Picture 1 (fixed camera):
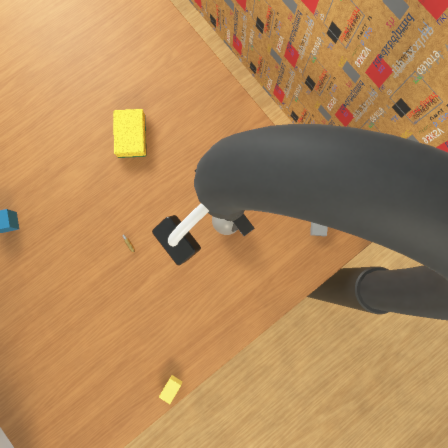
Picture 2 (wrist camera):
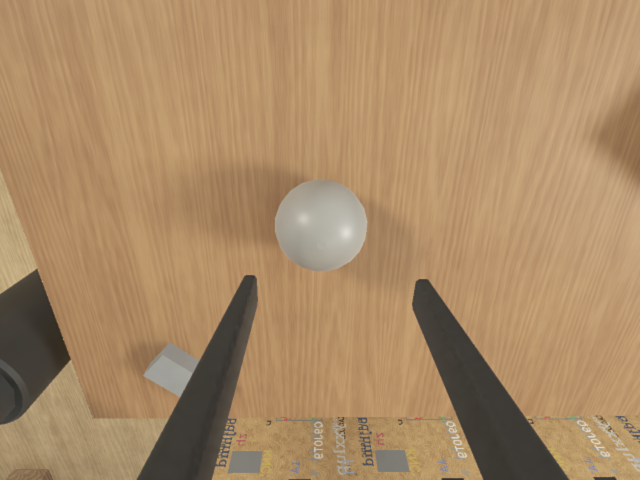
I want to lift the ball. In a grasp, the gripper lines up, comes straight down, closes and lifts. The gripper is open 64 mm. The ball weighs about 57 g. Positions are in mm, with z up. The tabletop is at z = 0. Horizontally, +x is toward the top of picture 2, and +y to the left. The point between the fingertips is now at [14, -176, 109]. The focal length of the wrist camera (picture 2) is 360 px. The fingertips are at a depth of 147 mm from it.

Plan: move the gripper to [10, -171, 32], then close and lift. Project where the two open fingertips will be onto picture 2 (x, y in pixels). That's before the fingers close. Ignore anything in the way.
[269, 227] and [374, 230]

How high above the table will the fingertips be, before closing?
32 mm

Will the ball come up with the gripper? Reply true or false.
true

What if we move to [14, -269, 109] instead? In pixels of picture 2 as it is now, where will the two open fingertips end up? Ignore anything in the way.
[486, 288] and [639, 292]
